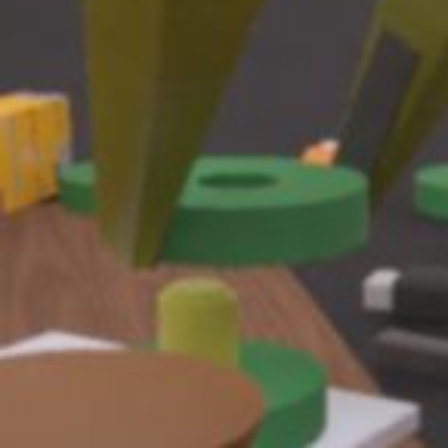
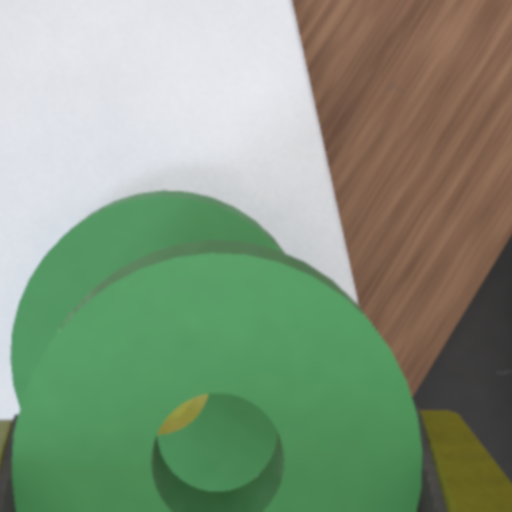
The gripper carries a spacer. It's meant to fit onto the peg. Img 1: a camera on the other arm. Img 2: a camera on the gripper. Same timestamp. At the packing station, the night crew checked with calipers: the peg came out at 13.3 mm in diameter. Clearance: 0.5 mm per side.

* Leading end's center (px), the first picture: (239, 236)
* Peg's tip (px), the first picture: (196, 285)
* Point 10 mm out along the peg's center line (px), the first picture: (194, 228)
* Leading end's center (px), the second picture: (217, 429)
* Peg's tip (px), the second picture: (157, 386)
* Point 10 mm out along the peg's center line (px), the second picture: (152, 412)
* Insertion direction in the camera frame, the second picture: [-0.02, 0.07, 1.00]
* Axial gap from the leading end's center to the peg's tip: 7.8 mm
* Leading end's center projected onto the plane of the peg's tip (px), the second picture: (217, 407)
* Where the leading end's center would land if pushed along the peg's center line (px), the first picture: (240, 279)
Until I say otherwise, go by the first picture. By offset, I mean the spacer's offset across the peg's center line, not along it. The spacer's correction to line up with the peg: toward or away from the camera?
Toward
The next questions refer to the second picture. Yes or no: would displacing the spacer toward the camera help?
Yes
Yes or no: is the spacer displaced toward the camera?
No
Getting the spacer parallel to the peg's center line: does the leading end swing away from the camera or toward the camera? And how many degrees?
0°
